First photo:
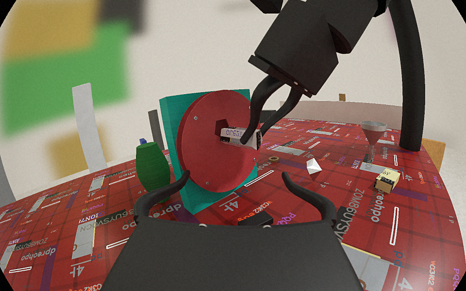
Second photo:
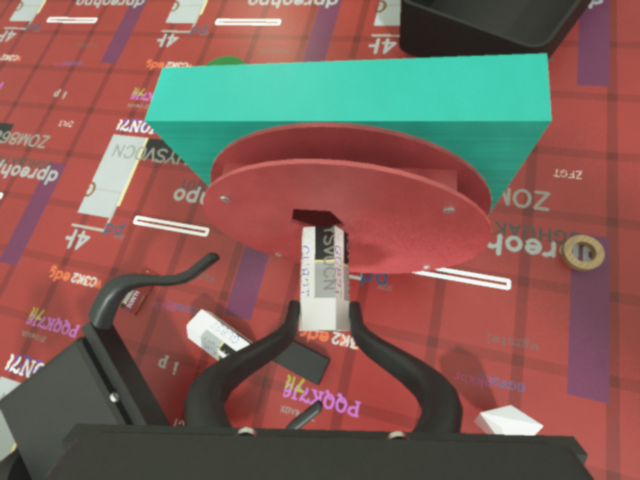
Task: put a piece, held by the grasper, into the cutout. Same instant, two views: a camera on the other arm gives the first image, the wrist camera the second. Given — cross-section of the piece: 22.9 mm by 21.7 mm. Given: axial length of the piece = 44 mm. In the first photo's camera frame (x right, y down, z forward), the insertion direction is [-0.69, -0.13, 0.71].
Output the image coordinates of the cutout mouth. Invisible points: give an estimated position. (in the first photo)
[222, 128]

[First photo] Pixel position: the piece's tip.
[226, 135]

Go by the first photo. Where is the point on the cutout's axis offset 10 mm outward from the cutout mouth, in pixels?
[227, 128]

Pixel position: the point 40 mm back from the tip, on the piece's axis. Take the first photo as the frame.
[253, 139]

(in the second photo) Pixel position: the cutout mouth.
[316, 220]

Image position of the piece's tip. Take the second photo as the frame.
[323, 233]

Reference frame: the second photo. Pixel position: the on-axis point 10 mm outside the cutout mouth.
[313, 241]

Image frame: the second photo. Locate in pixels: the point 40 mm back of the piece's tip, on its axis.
[322, 320]

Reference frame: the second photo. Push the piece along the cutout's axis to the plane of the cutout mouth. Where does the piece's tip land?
[324, 227]

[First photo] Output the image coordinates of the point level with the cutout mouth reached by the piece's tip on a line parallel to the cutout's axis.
[224, 135]

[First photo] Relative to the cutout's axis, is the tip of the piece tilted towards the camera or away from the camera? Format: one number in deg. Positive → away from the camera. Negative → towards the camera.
-8

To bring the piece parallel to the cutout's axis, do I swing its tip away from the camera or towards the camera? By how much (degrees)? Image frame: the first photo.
away, 8 degrees

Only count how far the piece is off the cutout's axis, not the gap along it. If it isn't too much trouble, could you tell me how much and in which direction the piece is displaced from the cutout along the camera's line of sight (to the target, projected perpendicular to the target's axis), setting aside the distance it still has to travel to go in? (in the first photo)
4.4 mm away from the camera

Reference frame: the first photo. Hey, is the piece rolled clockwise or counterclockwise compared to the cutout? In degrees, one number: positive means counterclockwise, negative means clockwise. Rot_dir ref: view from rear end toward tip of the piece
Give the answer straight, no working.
1

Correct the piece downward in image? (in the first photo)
No

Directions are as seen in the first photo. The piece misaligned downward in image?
Yes

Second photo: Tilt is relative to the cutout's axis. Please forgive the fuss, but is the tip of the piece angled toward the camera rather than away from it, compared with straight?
Yes

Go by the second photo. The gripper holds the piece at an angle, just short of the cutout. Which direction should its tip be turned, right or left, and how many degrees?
Right, 8 degrees

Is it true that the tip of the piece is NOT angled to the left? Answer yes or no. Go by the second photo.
no
